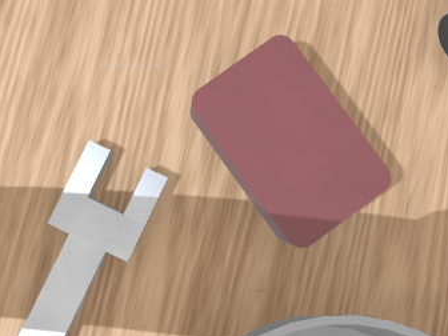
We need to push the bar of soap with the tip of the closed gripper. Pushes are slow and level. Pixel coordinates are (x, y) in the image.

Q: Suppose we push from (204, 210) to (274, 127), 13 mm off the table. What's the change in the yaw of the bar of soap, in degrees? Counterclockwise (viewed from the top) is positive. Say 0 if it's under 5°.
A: -23
